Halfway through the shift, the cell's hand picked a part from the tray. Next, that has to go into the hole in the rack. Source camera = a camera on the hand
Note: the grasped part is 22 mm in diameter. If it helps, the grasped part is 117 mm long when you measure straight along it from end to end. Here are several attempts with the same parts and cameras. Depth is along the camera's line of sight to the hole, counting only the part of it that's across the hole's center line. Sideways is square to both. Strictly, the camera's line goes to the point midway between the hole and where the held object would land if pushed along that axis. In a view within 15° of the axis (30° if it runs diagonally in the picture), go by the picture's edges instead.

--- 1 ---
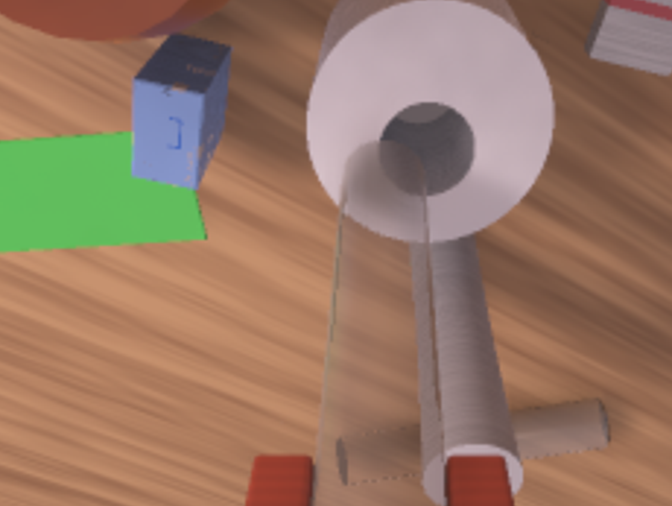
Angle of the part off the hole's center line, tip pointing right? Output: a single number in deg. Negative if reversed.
1
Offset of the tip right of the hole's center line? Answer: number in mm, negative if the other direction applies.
-12
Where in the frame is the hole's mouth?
(426, 151)

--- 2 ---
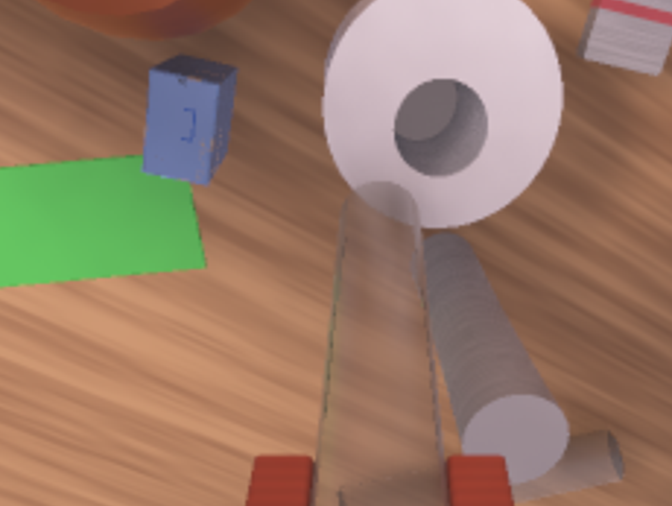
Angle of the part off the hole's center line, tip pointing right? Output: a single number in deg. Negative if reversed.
4
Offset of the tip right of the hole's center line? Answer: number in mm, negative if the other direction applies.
-16
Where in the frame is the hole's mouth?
(441, 129)

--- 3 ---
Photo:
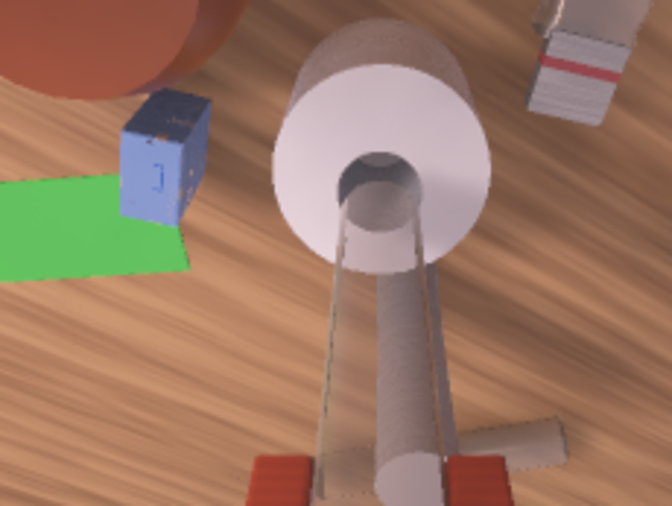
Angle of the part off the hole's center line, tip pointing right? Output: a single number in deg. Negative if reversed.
0
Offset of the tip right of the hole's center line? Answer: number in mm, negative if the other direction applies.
0
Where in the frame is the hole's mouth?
(379, 193)

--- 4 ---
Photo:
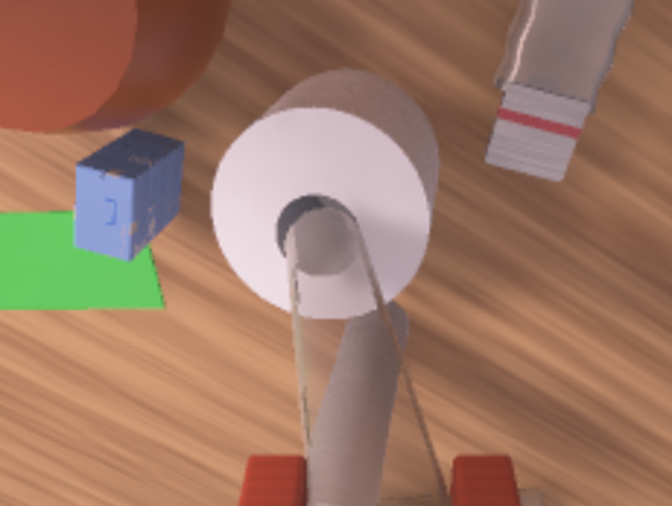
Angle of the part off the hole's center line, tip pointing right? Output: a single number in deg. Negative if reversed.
-14
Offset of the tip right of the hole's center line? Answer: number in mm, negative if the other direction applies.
2
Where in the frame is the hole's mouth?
(318, 237)

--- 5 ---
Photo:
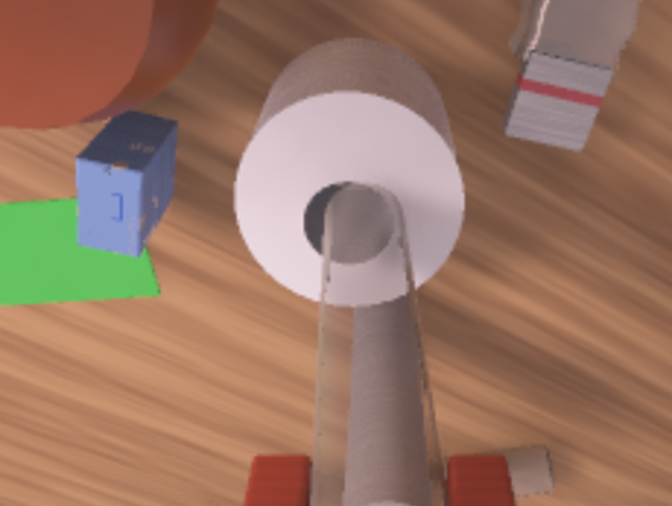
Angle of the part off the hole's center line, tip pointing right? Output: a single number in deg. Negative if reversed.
-2
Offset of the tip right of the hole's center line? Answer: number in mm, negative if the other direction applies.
4
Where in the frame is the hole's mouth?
(348, 224)

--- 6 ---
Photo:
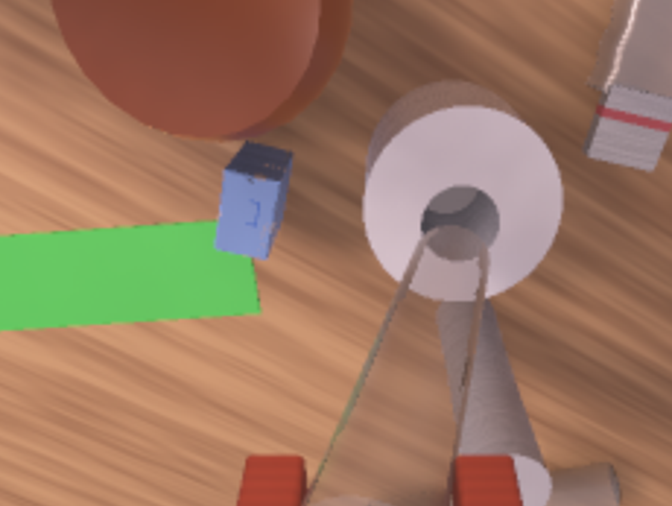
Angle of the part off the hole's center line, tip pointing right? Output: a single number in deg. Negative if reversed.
11
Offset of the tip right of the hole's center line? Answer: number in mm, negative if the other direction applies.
-6
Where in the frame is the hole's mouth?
(460, 224)

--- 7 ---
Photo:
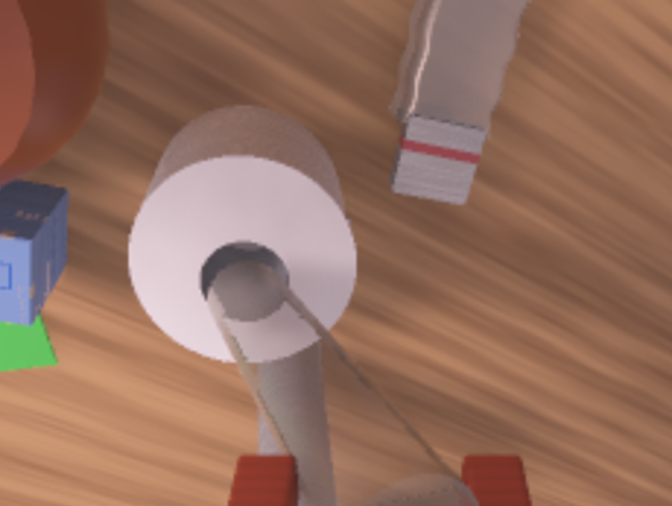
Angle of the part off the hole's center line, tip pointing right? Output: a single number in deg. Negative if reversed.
-12
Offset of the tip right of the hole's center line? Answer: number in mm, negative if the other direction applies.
1
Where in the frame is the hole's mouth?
(245, 282)

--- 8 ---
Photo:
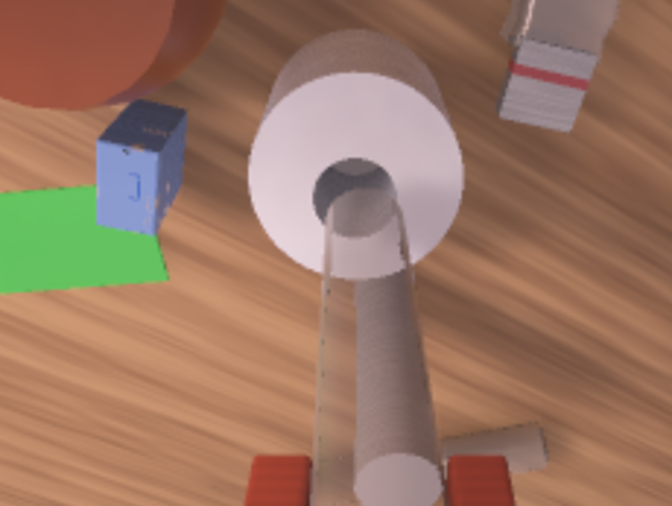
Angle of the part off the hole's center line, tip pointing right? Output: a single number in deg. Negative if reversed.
-1
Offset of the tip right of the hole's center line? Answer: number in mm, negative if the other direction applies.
3
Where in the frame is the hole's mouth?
(355, 199)
